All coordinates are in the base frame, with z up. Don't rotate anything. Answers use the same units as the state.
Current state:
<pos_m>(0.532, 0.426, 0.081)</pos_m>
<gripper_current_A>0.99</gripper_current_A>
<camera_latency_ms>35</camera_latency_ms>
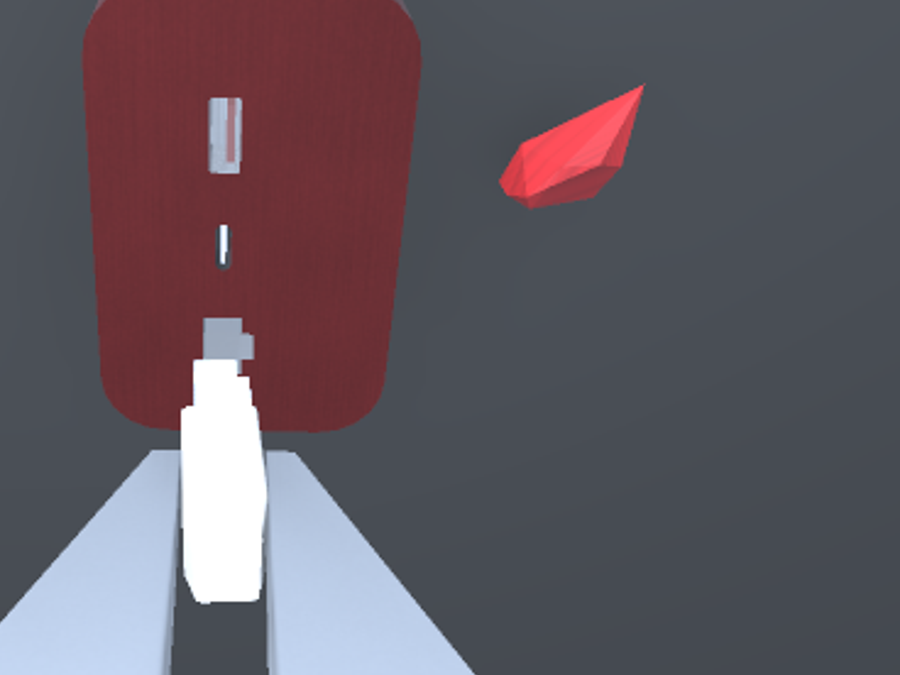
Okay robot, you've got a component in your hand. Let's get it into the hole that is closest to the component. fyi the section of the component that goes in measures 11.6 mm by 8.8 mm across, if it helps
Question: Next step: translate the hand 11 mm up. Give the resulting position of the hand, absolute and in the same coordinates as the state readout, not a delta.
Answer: (0.532, 0.426, 0.092)

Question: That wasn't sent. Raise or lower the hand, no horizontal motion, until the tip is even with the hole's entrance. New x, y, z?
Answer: (0.532, 0.426, 0.061)
